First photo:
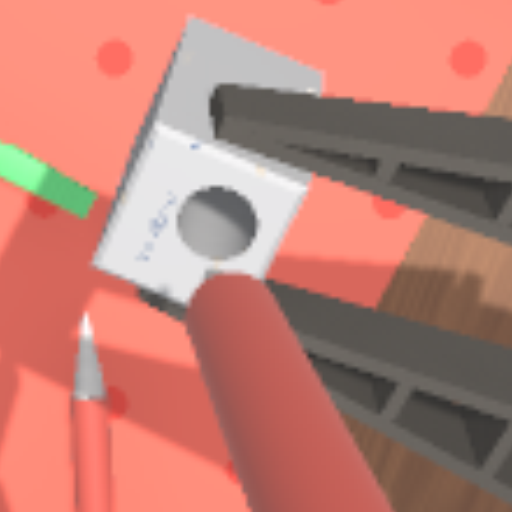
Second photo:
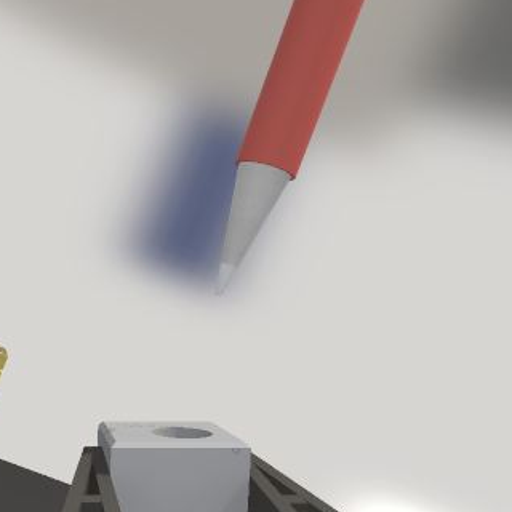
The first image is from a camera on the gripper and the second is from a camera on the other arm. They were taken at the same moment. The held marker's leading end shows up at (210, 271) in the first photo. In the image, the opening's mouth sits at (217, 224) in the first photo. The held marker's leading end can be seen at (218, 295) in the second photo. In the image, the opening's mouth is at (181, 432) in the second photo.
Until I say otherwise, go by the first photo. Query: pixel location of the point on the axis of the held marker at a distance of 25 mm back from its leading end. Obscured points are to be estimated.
(230, 316)
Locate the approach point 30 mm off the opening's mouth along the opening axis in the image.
(196, 314)
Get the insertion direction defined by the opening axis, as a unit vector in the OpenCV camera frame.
[0.18, -0.55, 0.82]
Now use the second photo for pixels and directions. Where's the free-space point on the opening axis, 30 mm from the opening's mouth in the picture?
(187, 289)
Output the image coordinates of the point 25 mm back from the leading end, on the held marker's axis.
(263, 173)
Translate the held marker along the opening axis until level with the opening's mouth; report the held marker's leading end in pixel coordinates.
(211, 431)
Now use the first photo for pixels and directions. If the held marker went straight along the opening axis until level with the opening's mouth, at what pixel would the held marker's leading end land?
(229, 186)
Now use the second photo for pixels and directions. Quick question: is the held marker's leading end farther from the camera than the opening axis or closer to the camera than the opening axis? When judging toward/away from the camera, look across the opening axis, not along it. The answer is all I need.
Farther
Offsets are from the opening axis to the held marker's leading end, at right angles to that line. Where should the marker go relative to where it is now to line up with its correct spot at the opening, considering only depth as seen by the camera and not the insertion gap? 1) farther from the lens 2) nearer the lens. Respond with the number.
2
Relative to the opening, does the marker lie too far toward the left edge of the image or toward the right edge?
It lies too far toward the right edge.
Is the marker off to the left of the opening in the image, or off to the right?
It's off to the right.
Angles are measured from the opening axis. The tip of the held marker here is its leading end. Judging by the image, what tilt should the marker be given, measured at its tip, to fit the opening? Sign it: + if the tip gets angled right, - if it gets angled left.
18°
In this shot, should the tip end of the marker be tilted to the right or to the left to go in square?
It should be tilted to the right.
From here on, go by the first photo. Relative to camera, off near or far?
Near
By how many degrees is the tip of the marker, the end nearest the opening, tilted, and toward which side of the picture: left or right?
9° to the left
